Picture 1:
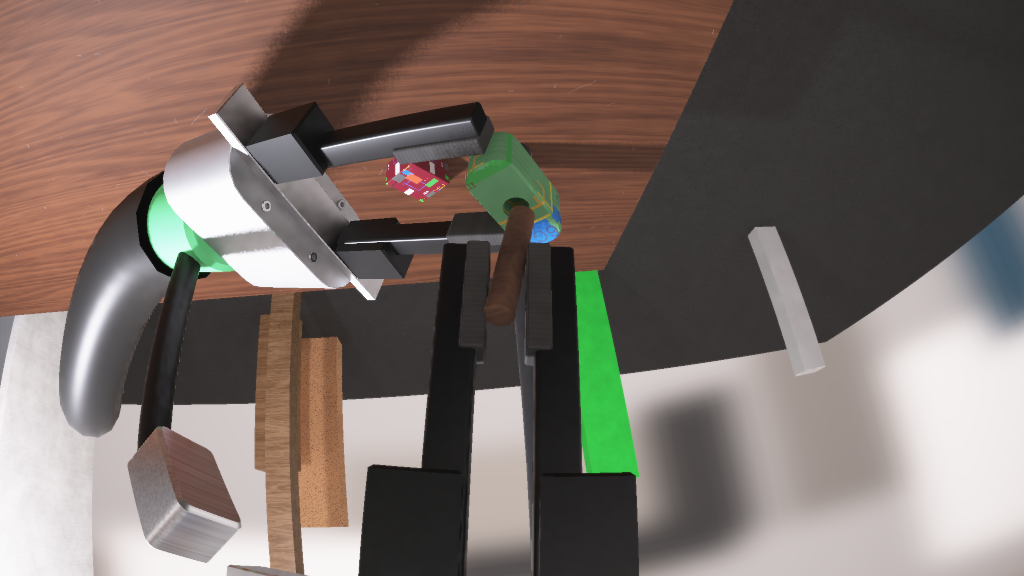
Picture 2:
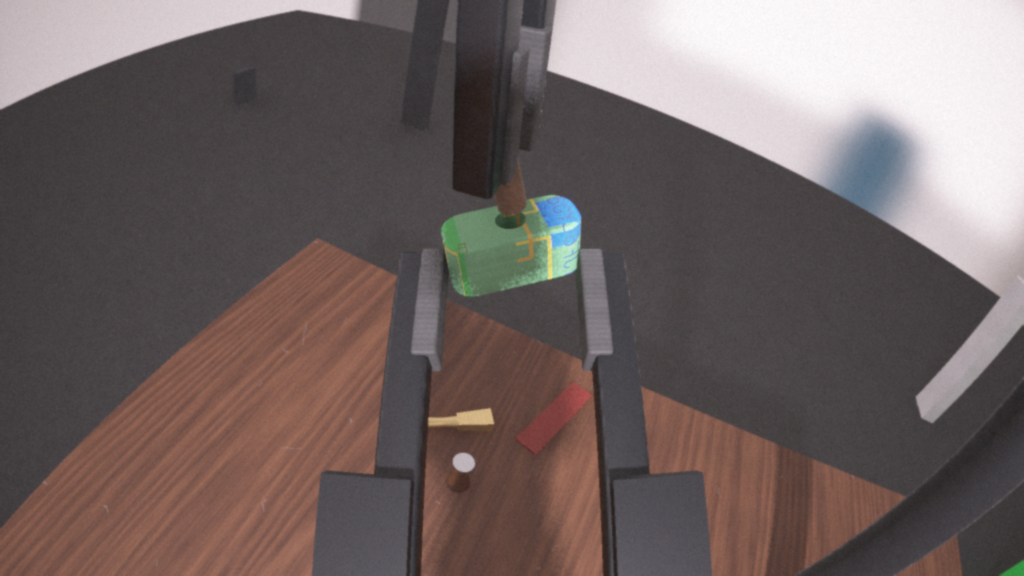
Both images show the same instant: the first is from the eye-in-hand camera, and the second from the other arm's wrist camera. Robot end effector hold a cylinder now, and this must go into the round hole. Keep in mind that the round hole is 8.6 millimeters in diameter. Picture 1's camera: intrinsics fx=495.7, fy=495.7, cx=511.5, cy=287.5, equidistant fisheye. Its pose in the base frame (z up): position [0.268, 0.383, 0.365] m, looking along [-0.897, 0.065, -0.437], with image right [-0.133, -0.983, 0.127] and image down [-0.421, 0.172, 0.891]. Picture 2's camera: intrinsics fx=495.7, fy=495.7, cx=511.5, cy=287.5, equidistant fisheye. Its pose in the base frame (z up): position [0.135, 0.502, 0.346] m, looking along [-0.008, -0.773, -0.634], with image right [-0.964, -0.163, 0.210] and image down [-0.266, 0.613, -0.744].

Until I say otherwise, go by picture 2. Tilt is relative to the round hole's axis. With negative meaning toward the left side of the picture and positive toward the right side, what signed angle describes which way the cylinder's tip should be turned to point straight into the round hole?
-6°
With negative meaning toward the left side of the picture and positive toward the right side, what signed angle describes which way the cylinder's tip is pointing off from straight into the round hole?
+6°
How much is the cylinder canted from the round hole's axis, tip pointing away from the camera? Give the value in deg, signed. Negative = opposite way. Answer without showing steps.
6
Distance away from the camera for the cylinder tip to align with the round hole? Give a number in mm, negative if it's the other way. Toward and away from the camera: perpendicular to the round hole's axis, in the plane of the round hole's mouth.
-1.8
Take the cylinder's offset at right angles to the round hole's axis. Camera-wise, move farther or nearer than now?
Nearer
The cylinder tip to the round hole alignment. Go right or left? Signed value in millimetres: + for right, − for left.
-0.8
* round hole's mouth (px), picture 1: (516, 207)
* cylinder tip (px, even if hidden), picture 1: (522, 214)
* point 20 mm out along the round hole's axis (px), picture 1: (515, 253)
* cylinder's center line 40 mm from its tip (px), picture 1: (500, 310)
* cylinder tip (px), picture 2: (512, 206)
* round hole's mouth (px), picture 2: (510, 219)
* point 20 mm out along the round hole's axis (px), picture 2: (504, 155)
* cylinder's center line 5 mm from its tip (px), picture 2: (509, 192)
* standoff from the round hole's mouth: 3.0 mm
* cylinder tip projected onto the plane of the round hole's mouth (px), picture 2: (513, 215)
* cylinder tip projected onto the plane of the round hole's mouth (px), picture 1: (522, 208)
